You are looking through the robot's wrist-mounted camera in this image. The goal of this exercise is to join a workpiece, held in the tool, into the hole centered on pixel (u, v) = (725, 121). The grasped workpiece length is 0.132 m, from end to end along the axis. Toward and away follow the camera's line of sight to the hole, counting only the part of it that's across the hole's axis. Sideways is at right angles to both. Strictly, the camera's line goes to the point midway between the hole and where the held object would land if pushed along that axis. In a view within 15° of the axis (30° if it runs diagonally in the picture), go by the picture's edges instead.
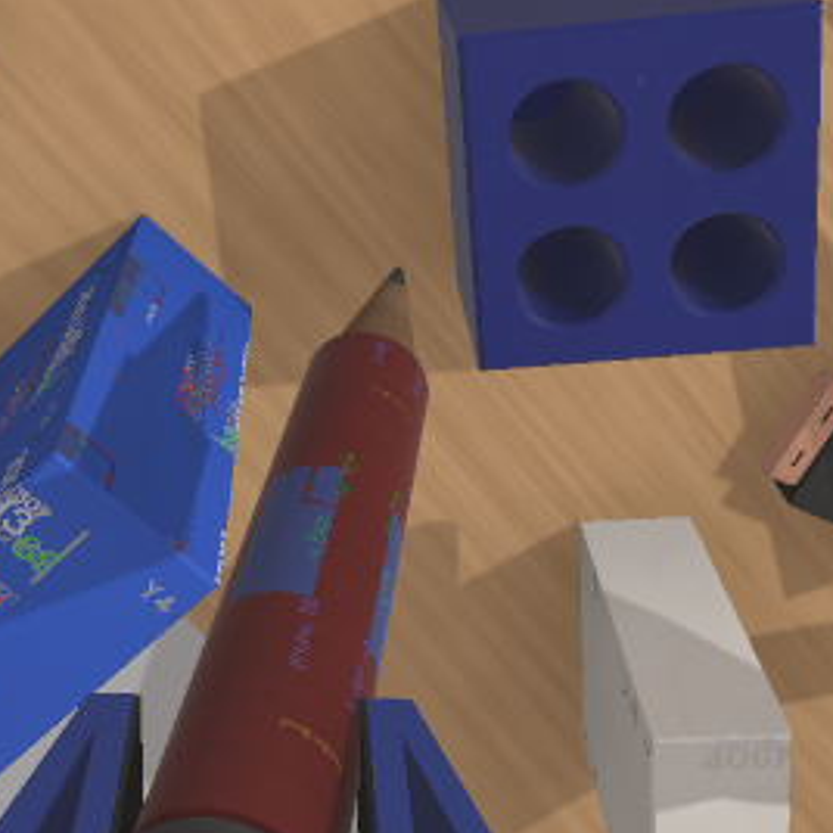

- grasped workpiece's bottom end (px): (398, 271)
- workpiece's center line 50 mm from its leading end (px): (354, 429)
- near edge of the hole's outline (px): (703, 73)
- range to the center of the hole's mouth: 21.4 cm
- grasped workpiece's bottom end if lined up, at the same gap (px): (730, 125)
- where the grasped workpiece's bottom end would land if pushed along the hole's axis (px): (397, 265)
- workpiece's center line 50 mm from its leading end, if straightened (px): (421, 429)
